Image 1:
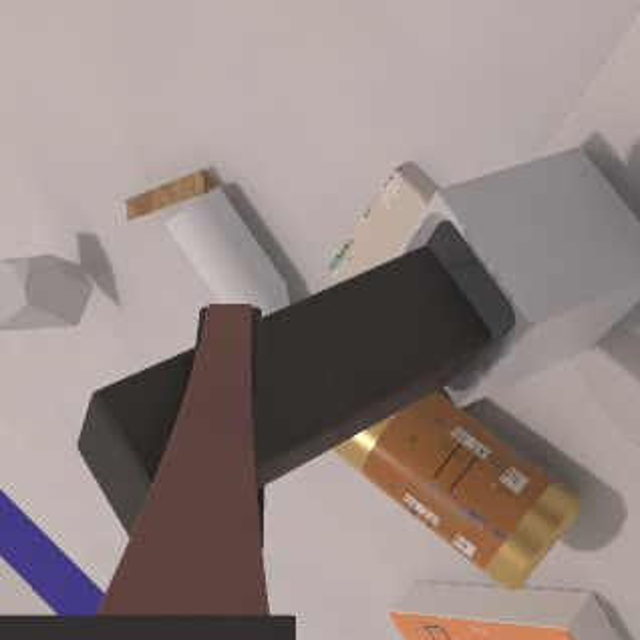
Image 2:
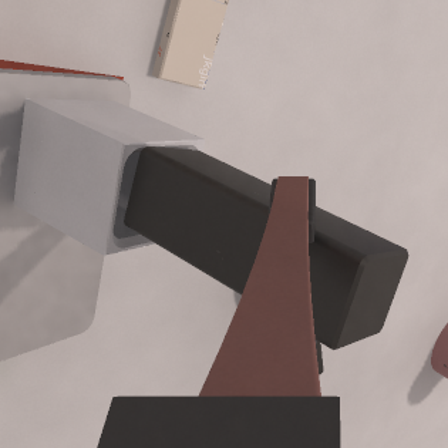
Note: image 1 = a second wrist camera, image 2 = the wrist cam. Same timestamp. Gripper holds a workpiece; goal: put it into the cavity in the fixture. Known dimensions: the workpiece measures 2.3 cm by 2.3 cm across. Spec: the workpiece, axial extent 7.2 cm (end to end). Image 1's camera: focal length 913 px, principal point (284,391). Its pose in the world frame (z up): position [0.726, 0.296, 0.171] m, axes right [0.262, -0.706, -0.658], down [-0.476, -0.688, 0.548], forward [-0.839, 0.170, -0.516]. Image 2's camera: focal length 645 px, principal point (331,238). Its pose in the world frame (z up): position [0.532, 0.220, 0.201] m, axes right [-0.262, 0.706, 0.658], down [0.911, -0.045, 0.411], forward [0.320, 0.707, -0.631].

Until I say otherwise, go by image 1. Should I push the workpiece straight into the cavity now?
Not yet. Swing the workpiece's tail end 4° up in the image, pivoting on its tip. Roll it 4° counterclockwise, as seen from its tail end. Shift the workpiece 2 mm up in the image and 3 mm closer to the camera. Then slide it straight in.

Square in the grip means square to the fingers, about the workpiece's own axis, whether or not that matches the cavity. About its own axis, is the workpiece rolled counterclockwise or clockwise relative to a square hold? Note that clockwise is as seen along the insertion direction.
clockwise

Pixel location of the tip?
(436,317)

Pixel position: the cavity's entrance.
(446,305)

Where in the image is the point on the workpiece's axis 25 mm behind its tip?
(340,365)

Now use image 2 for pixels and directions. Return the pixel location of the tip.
(162,186)

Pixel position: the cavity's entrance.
(158,195)

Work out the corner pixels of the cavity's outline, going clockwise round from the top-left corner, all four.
(131,155), (196,150), (180,229), (116,243)

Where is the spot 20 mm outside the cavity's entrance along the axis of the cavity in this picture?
(211,221)

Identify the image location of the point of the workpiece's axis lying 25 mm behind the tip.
(225,220)

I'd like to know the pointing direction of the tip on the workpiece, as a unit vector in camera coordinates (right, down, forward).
[-0.79, -0.39, 0.47]

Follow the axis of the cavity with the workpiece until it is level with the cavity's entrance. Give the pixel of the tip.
(159,184)

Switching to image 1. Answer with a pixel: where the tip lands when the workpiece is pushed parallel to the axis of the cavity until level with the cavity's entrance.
(440,315)

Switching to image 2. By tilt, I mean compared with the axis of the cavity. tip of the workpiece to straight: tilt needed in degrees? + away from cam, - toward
-4°

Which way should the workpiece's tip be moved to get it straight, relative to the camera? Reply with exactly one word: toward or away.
toward
